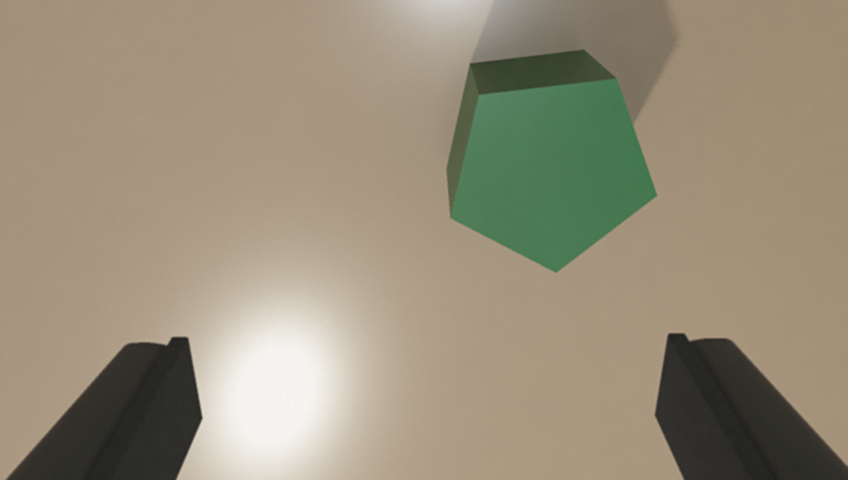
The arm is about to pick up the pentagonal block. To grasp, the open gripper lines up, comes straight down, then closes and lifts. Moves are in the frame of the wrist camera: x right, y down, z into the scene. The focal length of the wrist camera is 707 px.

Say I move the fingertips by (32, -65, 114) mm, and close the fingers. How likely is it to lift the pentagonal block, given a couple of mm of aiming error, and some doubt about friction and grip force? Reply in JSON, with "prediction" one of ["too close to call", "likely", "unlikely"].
{"prediction": "likely"}

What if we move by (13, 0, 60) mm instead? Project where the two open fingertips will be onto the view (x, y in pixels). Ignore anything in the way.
(350, 322) and (626, 319)

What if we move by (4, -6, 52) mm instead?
(303, 298) and (594, 296)

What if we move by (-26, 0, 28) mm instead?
(95, 344) and (445, 341)
